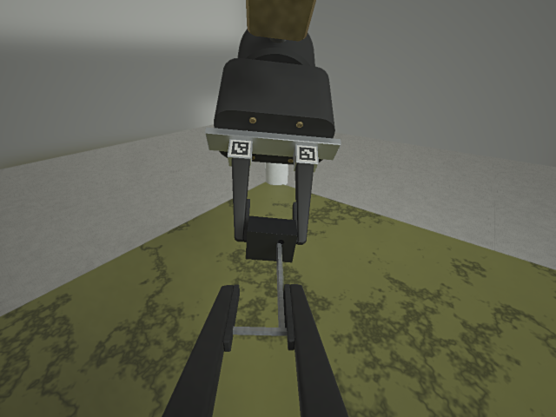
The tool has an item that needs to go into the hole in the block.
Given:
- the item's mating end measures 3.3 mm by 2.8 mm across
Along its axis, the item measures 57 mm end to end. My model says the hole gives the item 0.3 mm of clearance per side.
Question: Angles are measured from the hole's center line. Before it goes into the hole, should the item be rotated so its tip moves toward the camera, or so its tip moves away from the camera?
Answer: It should be rotated so its tip moves toward the camera.
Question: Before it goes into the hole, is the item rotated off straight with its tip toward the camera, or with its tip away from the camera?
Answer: It's rotated with its tip away from the camera.
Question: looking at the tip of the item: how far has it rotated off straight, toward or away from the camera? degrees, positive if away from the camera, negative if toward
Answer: +3°
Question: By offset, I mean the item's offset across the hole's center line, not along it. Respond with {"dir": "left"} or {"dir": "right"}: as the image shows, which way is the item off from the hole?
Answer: {"dir": "left"}
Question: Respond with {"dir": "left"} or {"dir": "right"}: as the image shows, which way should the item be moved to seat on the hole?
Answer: {"dir": "right"}
